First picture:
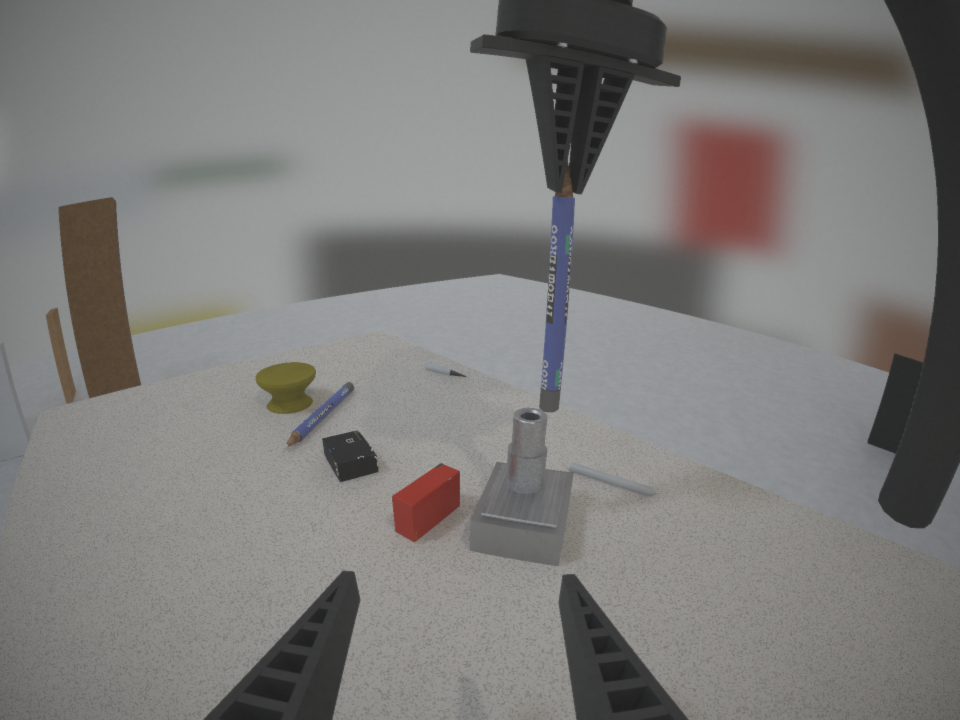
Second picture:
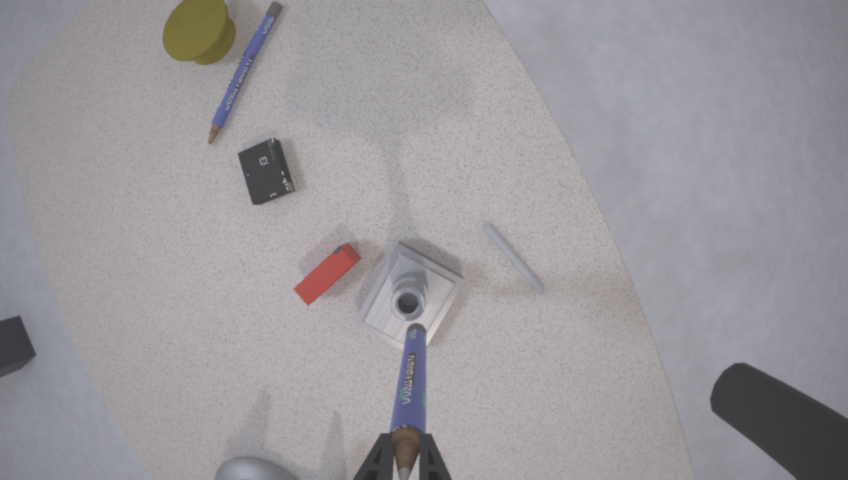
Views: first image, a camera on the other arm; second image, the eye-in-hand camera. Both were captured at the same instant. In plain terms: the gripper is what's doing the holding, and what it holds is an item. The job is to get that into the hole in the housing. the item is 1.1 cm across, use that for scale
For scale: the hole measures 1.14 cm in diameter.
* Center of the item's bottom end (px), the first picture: (548, 408)
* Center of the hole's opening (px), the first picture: (530, 414)
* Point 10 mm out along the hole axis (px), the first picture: (531, 399)
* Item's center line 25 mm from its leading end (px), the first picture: (552, 366)
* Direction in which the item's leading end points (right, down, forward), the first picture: [-0.03, 0.94, 0.34]
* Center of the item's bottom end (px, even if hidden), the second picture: (416, 332)
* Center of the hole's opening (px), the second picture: (407, 304)
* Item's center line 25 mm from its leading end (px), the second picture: (415, 346)
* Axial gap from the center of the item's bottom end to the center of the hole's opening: 0.0096 m
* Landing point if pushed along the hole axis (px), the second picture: (416, 327)
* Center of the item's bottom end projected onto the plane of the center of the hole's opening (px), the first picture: (547, 424)
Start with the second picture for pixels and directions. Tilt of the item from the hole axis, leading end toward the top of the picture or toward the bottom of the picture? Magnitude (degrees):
0 degrees
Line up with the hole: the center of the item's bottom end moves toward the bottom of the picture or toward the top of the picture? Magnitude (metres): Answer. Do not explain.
Up, 0.0133 m
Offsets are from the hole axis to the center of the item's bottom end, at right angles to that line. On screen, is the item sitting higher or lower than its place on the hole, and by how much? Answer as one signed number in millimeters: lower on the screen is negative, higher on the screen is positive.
-13.3 mm
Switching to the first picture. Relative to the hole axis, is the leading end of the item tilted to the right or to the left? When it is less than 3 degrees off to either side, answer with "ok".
ok
